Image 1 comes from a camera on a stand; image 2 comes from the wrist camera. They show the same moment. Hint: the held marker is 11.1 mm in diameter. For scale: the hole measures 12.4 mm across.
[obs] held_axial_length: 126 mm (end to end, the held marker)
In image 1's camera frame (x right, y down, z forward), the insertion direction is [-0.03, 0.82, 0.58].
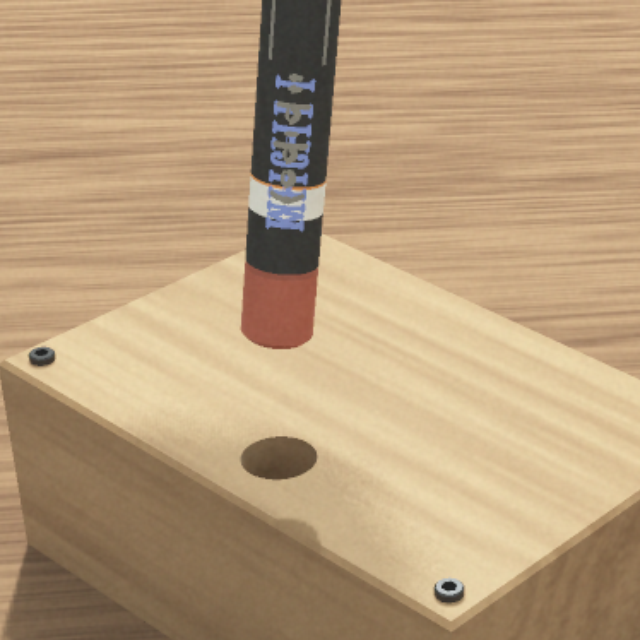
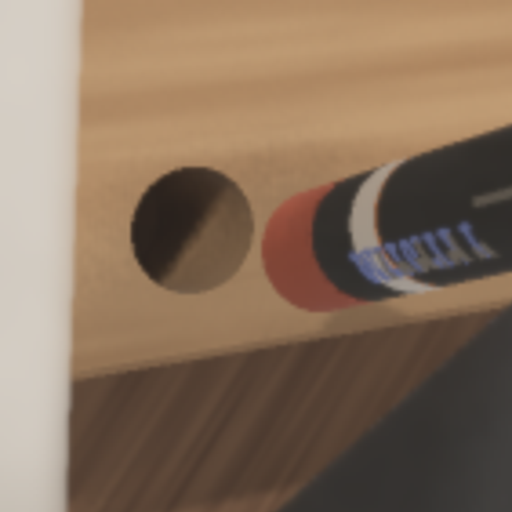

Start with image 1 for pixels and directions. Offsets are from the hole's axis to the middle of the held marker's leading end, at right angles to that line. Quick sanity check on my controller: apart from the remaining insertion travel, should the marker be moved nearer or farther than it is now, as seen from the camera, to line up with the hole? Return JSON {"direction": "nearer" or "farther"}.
{"direction": "farther"}
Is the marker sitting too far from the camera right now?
No
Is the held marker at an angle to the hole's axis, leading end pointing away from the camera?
no
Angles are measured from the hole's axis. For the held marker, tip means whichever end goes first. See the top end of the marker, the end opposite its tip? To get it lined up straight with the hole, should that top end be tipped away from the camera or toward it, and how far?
Toward the camera, 7 degrees.
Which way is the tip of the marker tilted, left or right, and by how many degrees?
Left, 7 degrees
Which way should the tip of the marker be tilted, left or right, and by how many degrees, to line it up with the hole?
Right, 7 degrees
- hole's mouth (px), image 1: [278, 457]
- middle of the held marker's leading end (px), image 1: [276, 337]
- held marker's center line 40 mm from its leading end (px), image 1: [295, 83]
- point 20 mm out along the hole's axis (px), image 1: [272, 352]
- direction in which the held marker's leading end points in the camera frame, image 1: [-0.14, 0.88, 0.46]
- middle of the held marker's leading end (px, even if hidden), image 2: [316, 251]
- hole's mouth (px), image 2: [193, 230]
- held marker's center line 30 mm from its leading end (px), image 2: [458, 213]
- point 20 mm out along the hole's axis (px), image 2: [274, 242]
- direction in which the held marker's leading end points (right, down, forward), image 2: [-0.55, 0.18, 0.81]
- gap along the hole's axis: 24.1 mm
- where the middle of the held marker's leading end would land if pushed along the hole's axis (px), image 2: [215, 236]
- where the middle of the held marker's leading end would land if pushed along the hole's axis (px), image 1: [284, 465]
